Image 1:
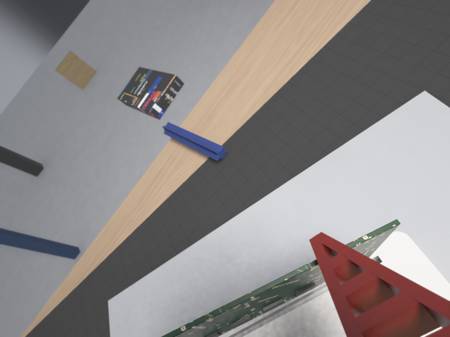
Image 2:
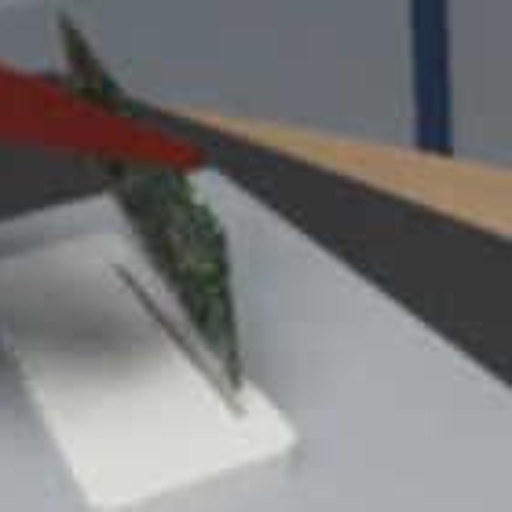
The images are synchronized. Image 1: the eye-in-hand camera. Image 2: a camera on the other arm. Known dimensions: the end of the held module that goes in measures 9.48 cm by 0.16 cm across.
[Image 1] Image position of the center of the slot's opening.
[289, 307]
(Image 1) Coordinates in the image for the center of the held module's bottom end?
[268, 309]
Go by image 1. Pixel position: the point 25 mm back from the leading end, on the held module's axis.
[264, 302]
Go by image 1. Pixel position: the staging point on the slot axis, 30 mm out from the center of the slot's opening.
[262, 303]
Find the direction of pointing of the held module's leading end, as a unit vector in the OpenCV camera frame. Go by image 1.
[0.19, 0.51, 0.84]
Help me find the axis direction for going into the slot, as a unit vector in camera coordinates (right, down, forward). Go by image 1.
[0.53, 0.42, 0.74]
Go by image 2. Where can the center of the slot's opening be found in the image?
[169, 328]
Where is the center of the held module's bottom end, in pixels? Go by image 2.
[154, 261]
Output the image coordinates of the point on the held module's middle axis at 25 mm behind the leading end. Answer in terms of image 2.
[142, 188]
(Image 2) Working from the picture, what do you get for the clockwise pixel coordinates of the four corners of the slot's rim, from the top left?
[111, 265], [120, 263], [248, 412], [235, 416]
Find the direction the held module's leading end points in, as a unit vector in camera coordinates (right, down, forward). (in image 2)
[0.07, 0.67, 0.74]
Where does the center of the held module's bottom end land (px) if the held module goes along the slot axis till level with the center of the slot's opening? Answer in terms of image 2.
[164, 323]
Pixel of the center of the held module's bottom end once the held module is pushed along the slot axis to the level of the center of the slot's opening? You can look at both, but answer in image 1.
[283, 311]
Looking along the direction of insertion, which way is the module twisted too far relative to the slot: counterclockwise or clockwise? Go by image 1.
counterclockwise
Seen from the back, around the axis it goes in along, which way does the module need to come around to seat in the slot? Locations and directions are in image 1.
Clockwise
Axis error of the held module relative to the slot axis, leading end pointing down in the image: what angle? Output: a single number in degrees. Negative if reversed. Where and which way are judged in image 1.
5
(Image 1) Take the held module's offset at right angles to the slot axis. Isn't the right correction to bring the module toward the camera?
Yes
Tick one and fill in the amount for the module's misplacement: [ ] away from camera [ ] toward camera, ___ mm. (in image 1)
Away from camera, 3 mm
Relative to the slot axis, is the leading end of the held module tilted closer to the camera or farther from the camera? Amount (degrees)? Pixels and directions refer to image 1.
20° farther
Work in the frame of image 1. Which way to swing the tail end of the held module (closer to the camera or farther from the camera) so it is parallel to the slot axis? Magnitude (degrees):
20° farther
